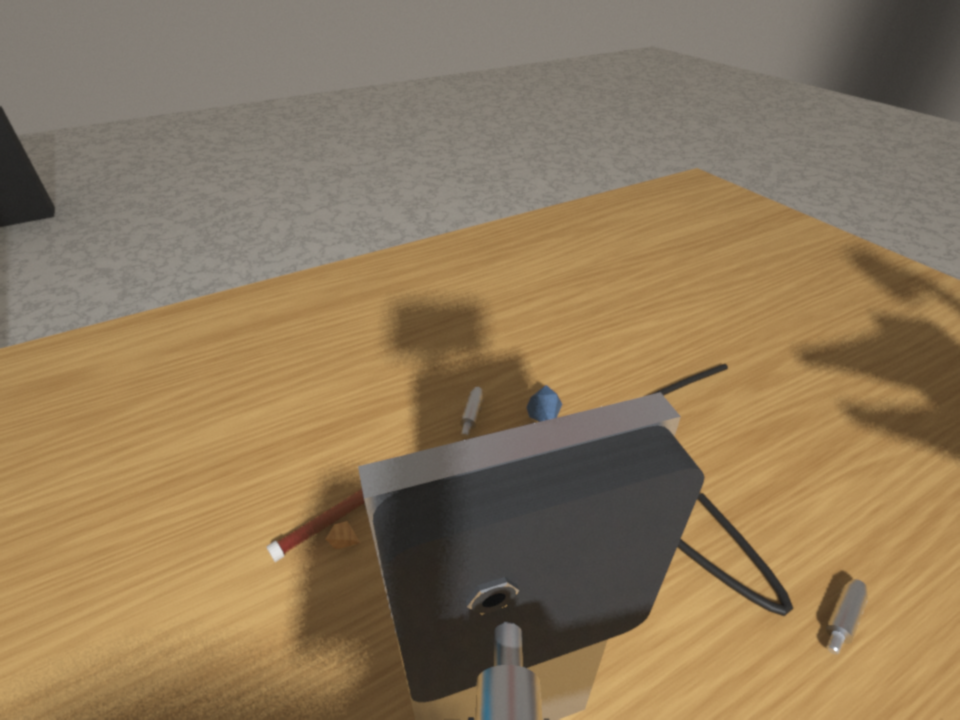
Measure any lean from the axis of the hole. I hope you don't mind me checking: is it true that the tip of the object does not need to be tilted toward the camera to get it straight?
No
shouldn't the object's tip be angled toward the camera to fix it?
yes
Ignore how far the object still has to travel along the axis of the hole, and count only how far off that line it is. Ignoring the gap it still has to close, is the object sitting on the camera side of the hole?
Yes
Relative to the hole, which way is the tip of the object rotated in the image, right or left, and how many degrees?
Right, 17.6 degrees
